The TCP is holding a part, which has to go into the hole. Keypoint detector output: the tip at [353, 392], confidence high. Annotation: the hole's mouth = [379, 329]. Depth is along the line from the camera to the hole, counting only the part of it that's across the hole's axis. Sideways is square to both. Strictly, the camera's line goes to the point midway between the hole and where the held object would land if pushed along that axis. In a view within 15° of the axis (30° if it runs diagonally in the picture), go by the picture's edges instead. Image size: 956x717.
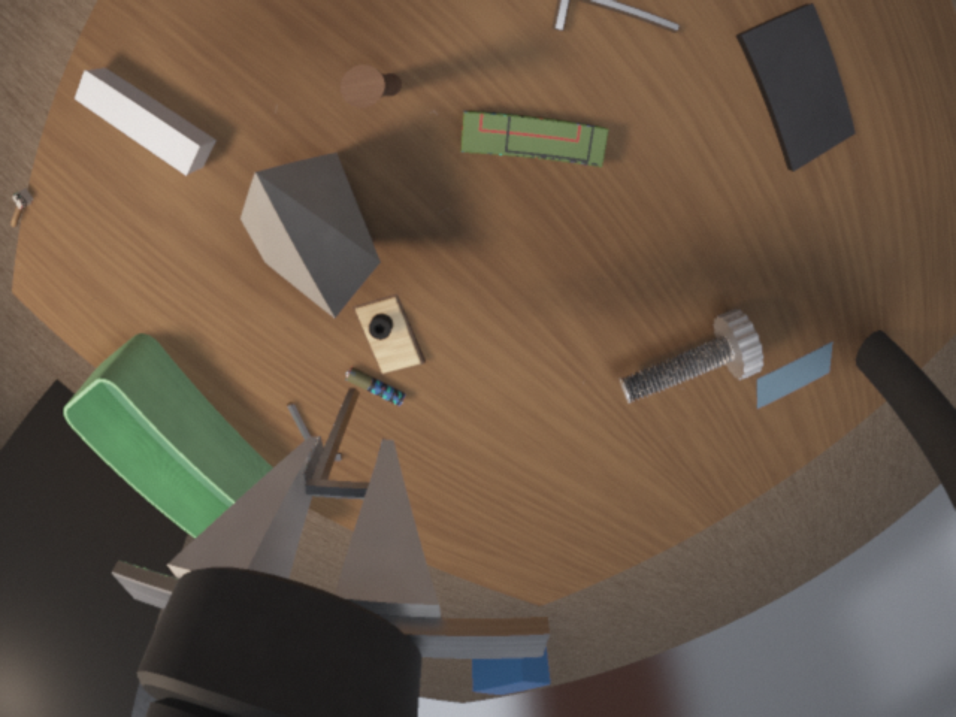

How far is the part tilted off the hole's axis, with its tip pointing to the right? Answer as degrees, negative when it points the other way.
0
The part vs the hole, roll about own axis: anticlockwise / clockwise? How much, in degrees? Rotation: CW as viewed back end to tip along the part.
Unclear from this view: somewhere between 26 degrees clockwise and 12 degrees anticlockwise. A closer look or another angle would help.
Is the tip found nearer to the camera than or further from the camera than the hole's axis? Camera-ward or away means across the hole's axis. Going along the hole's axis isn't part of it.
Nearer
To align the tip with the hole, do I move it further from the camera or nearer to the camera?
Further
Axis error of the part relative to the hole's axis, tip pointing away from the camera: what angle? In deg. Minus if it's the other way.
0
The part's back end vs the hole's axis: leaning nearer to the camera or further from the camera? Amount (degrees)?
0 degrees
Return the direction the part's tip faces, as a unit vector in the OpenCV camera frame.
[-0.01, -0.49, 0.87]
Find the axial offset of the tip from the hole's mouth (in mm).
72
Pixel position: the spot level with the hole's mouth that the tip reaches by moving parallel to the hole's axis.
[381, 327]
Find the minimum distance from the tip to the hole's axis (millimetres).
2
